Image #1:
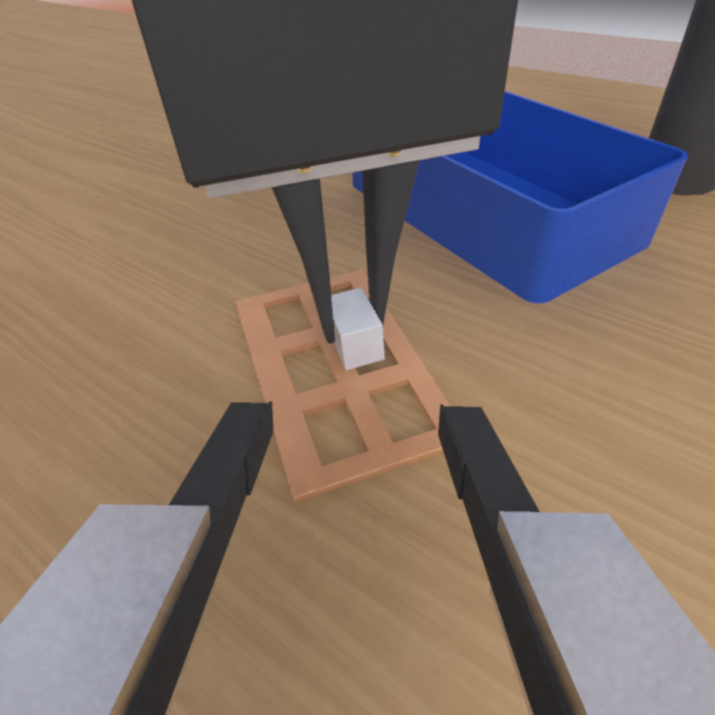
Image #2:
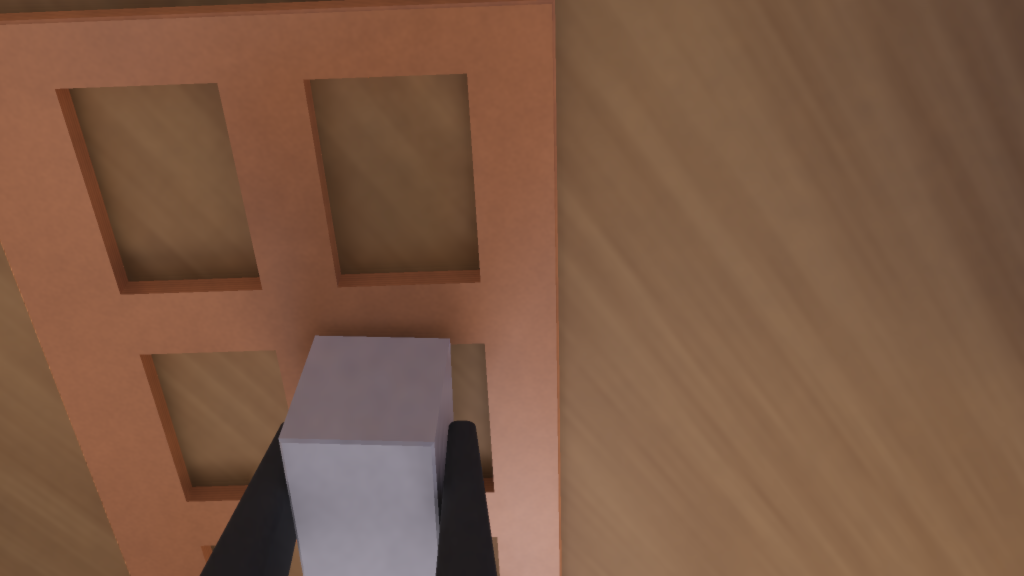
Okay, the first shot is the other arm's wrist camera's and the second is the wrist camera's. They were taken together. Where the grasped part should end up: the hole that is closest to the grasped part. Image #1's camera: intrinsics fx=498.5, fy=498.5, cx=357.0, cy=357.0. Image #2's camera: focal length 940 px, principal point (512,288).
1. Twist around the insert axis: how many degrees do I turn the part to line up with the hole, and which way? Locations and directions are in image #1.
2.1°, counterclockwise
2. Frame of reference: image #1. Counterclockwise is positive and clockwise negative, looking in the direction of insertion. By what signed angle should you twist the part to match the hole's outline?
+2.1°
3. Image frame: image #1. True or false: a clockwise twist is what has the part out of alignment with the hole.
True
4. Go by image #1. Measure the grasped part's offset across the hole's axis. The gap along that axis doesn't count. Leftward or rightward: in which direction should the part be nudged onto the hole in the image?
Rightward
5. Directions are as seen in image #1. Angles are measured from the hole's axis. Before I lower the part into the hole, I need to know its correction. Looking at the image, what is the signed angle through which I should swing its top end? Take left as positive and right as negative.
-2.2°
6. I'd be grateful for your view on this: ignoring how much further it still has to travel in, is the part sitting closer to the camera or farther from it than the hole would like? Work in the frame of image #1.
farther
